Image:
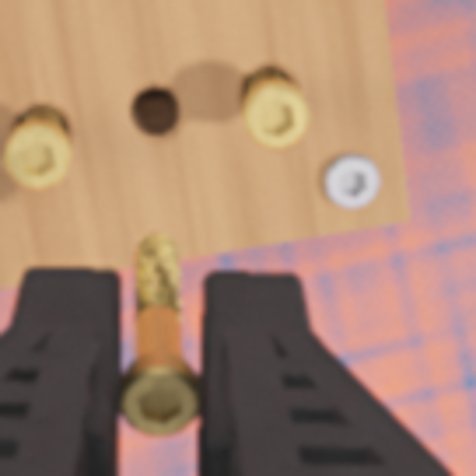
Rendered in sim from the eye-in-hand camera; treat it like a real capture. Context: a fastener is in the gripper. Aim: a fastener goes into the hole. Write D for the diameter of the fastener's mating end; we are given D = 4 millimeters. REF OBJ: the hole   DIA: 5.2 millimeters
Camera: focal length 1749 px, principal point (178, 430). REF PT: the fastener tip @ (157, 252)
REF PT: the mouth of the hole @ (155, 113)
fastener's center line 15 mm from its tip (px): (158, 327)
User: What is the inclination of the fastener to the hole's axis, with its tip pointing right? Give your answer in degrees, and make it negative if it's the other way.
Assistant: 1
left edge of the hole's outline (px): (129, 113)
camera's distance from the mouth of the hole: 17.8 cm
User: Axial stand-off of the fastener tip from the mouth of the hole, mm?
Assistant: Unclear when looking along the axis: probably 15 to 34 mm. A look from the side would settle it.
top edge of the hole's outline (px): (155, 87)
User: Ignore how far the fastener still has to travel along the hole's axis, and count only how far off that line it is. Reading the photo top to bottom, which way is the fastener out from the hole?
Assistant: Toward the bottom
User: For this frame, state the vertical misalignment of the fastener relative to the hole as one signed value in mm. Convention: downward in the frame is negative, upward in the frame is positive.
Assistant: -7 mm
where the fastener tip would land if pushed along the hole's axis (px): (152, 185)
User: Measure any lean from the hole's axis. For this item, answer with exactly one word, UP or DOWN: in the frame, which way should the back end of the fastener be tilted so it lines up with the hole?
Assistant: UP
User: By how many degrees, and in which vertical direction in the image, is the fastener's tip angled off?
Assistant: 7° up
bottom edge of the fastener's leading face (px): (157, 272)
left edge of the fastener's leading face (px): (134, 252)
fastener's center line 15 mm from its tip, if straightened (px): (160, 307)
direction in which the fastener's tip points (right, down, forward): [-0.02, -0.50, 0.86]
